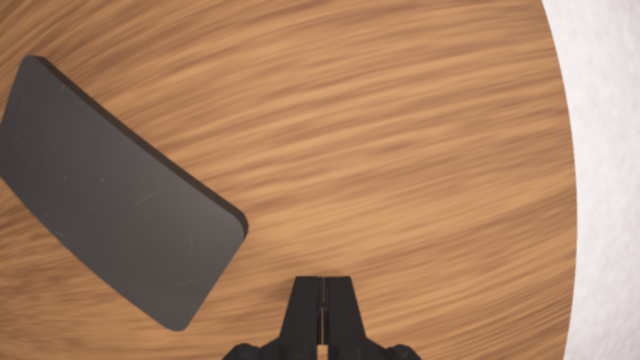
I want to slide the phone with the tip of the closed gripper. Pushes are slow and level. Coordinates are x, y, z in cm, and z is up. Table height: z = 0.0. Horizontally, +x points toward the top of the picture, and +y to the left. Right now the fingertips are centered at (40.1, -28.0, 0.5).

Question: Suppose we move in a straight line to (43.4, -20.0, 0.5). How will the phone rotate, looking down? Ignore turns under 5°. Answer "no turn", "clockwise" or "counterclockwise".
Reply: no turn
